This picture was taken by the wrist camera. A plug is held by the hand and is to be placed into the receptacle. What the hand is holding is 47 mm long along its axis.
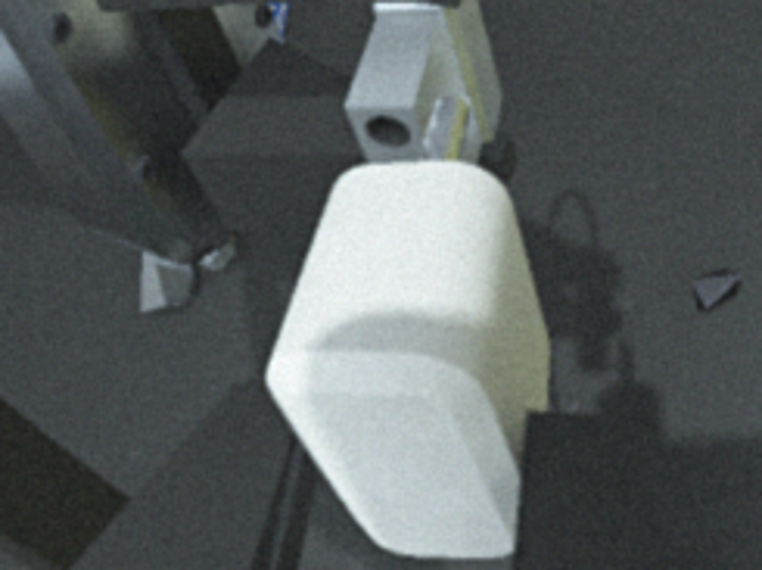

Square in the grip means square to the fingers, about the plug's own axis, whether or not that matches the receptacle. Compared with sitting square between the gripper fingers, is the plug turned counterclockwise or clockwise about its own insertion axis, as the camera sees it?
Counterclockwise
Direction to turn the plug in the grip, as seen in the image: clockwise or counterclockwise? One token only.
clockwise
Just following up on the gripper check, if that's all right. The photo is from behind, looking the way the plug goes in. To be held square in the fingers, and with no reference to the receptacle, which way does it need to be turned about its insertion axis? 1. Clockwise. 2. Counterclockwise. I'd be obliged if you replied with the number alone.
1
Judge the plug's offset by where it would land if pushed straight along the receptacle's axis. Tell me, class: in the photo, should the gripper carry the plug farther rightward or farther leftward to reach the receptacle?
It should carry it farther leftward.
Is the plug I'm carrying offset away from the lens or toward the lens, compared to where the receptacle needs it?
It's offset toward the lens.
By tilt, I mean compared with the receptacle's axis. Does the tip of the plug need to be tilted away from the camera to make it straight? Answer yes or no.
no
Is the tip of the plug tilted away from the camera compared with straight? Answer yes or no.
yes
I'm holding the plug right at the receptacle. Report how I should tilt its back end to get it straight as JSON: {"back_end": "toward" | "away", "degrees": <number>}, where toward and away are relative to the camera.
{"back_end": "away", "degrees": 11.7}
